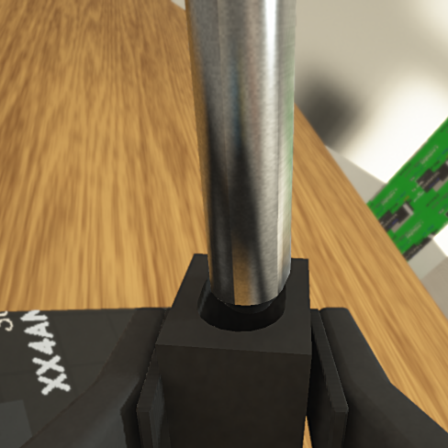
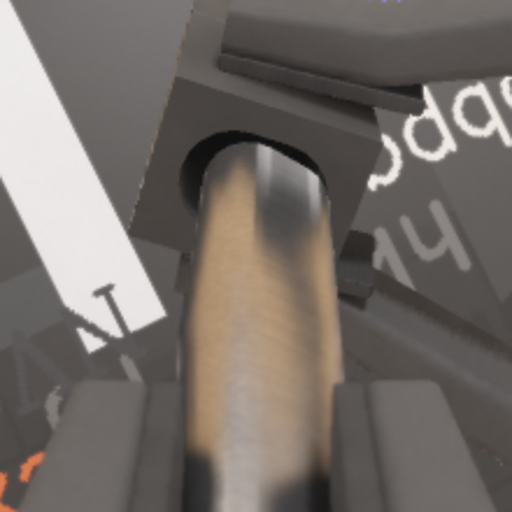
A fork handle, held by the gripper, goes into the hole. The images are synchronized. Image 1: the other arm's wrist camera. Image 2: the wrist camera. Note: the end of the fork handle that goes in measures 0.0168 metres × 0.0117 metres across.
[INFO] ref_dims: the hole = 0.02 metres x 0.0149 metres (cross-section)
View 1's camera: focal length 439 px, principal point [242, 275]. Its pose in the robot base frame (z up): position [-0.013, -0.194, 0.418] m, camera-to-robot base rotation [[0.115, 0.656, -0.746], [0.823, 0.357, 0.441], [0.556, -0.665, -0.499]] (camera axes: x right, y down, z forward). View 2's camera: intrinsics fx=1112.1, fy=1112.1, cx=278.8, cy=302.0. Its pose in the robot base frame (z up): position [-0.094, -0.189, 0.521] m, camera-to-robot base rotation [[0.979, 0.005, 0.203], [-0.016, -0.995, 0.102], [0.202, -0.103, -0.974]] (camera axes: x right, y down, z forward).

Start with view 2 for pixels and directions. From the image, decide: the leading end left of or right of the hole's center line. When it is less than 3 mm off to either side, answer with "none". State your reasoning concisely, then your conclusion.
Leading end at [266, 183], hole at [253, 190]
Gap along the axis ≈ 0.7 mm
Pushed straight in, it lands at [266, 181]
Its miss has a component of 13.0 px right
Scale that way ≈ 7.57 px/mm
Offset = 13.0 / 7.57 = 1.7 mm
Answer: none
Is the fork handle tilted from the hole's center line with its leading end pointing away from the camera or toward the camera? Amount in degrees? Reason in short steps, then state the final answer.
Leading end at [266, 183]
50 mm back along its center line: [260, 392]
If it were straight, that would be at [267, 380]
The difference has a component of 12.3 px away from the camera
At about 9.35 px/mm, that's 12.3 / 9.35 = 1.3 mm
Its back end leans asin(1.3 / 50) = 1° that way, so its leading end points toward the camera
Answer: Toward, 1°
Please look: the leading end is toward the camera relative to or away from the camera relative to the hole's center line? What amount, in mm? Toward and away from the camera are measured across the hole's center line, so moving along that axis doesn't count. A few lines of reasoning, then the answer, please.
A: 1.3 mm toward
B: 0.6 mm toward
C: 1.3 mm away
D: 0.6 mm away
View 2: leading end at [266, 183], hole at [253, 190]
View 1: leading end at [252, 296], hole at [242, 295]
Let g be the gap along the axis, d the offset away from view 2's camera, and s the offset to the right in view 2
s ≈ 1.7 mm
In view 2 it looks -1.0 mm out along the axis: 0.36 g + 0.93 d - 0.01 s = -1.0
In view 1 it looks -0.2 mm out along the axis: 0.83 g - 0.11 d - 0.55 s = -0.2
Solving: g = 0.7 mm, d = -1.3 mm
Answer: A
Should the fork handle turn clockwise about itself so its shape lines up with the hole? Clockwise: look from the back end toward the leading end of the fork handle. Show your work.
Across its leading end, its midline runs from [233, 164] to [299, 201]
Matched to the hole, that would run from [229, 171] to [302, 194]
So it's rolled about 12° clockwise
Answer: No
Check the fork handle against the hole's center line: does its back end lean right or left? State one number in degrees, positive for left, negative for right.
1
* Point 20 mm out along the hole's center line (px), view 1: [241, 184]
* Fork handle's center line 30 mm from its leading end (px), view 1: [246, 111]
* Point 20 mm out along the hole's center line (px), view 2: [251, 253]
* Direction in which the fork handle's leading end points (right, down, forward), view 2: [0.00, -0.48, 0.88]
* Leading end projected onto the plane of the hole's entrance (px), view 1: [252, 299]
